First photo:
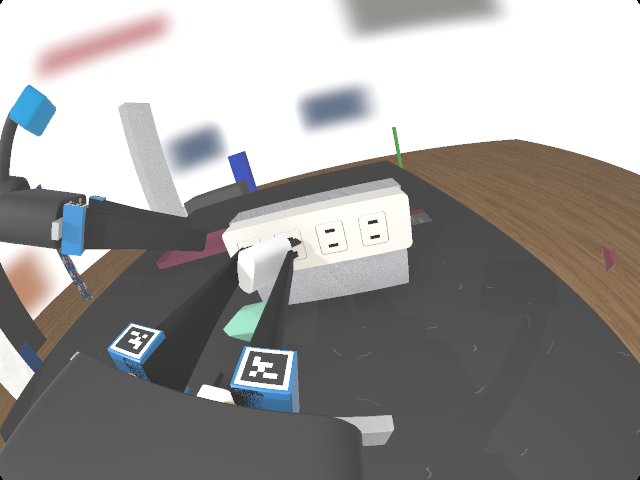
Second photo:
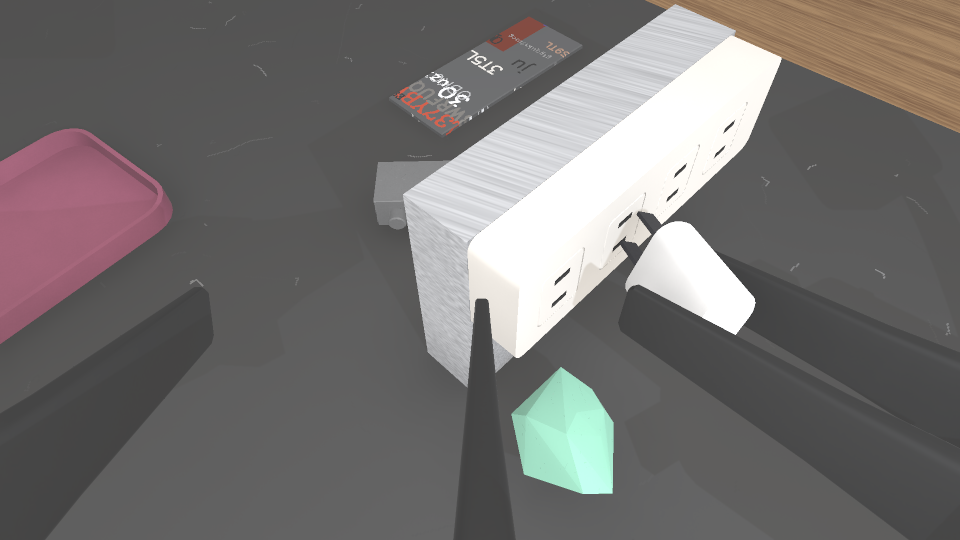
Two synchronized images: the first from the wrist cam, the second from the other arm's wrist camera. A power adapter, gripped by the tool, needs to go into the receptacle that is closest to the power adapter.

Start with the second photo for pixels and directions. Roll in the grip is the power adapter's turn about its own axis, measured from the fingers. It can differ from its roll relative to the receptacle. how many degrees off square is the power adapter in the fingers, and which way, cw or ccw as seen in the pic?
14° cw
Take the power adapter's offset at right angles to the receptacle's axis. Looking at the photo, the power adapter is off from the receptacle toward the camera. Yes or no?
No
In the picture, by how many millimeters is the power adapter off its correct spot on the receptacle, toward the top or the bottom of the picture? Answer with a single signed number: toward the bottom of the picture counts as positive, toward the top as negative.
-3.7 mm
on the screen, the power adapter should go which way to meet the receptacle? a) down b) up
a
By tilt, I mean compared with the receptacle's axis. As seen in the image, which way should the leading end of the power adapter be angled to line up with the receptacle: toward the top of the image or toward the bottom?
bottom
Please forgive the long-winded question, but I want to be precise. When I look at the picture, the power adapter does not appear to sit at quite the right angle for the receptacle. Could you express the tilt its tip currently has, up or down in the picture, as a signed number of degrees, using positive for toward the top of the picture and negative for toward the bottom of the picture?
+15°
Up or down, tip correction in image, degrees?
Down 15°
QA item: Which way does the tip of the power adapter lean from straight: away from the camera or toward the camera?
The tip leans 30° away from the camera.
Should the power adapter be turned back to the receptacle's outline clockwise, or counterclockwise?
counterclockwise
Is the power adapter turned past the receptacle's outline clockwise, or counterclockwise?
clockwise
